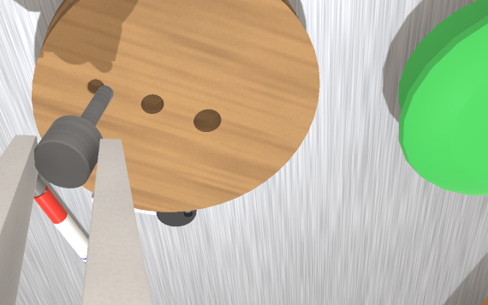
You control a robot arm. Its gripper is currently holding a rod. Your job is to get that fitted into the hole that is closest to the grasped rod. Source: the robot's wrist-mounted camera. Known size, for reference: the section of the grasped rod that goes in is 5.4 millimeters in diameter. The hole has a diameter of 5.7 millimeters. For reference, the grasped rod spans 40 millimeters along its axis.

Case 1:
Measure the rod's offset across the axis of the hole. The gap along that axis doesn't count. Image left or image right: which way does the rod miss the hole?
Image right
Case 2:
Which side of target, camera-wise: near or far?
Near.
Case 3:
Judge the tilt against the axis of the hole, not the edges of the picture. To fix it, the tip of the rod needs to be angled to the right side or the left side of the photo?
It needs to be angled to the left side.
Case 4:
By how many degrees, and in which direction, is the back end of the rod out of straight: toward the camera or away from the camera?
3°, away from the camera
